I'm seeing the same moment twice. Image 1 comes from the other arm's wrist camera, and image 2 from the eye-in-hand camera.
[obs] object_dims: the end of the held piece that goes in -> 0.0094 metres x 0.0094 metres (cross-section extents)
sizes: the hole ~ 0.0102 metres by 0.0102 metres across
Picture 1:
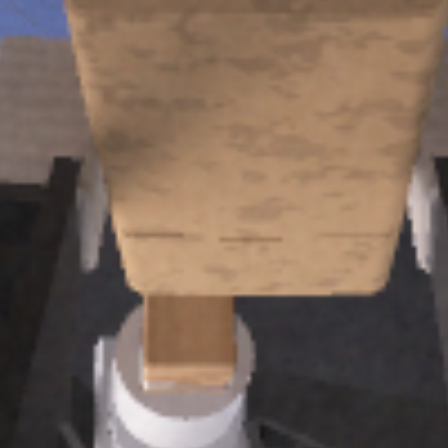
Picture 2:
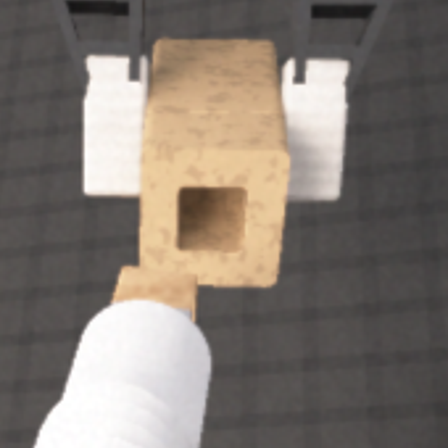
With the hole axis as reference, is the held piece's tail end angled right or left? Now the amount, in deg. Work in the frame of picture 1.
left, 5.0°

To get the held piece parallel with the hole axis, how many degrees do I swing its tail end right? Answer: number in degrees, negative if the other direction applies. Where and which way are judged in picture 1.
5.0

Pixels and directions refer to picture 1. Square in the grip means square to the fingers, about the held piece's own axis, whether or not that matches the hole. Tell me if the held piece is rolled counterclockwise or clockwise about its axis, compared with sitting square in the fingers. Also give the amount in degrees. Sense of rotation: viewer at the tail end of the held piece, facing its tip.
counterclockwise, 0.3°

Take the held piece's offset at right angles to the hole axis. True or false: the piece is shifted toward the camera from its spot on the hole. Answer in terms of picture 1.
True

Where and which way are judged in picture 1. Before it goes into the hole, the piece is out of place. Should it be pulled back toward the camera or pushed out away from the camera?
Pushed out

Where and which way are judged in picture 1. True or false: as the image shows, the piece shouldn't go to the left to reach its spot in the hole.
True

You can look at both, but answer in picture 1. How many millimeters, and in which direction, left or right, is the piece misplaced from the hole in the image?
7.1 mm, left

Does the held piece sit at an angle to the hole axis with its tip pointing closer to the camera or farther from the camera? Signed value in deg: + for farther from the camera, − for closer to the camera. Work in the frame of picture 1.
-2.0

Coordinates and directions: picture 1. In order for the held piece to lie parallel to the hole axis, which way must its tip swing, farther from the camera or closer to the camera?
farther
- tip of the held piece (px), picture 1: (190, 326)
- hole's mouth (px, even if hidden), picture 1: (257, 185)
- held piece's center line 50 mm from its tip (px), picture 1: (172, 417)
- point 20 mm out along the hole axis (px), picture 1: (257, 262)
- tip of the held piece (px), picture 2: (158, 301)
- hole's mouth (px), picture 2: (211, 220)
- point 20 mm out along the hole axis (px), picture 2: (211, 289)
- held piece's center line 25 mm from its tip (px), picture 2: (129, 428)
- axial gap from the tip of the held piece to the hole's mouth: 30.3 mm
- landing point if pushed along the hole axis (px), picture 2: (166, 193)
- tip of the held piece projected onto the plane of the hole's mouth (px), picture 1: (176, 225)

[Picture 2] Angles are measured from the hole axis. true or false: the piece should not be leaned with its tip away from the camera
false

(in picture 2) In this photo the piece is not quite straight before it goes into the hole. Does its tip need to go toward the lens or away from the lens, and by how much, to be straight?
Away from the lens, 1.6°
